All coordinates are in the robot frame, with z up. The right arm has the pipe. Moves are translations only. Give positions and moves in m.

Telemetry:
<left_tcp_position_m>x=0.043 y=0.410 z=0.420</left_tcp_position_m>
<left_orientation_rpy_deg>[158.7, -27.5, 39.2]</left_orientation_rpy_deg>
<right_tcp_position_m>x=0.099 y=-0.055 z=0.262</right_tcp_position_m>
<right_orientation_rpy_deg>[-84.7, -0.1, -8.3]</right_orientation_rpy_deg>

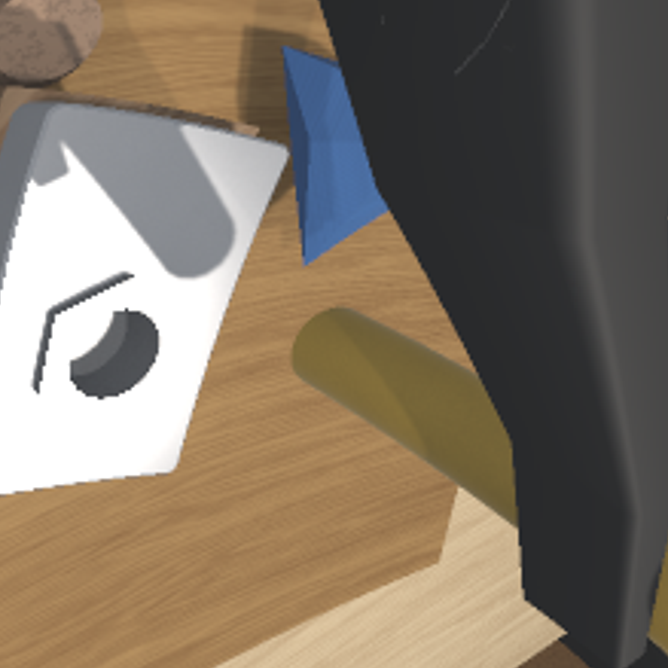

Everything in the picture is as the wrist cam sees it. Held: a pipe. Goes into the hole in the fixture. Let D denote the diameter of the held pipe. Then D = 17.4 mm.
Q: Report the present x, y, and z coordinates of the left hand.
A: x=0.043 y=0.410 z=0.420

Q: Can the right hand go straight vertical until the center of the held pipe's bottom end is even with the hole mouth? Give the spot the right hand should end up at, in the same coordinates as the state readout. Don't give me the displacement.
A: x=0.099 y=-0.055 z=0.226

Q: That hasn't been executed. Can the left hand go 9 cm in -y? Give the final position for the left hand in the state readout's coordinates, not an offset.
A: x=0.043 y=0.320 z=0.420
